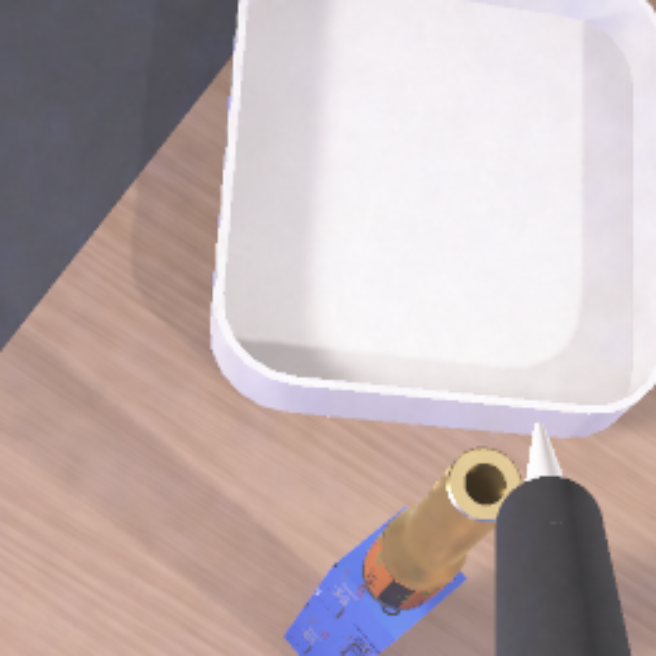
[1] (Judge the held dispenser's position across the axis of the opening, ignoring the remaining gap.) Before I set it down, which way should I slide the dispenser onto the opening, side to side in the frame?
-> Right
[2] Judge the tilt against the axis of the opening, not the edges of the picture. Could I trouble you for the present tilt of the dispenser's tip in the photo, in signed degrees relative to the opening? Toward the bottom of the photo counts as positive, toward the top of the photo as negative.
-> -32°
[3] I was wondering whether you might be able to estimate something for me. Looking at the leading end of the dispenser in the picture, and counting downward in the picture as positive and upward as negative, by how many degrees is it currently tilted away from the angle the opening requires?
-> -32°
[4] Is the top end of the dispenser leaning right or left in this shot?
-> Left.
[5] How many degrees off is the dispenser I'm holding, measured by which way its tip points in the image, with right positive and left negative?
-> 11°
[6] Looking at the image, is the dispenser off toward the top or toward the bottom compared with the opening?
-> It's off toward the bottom of the image.
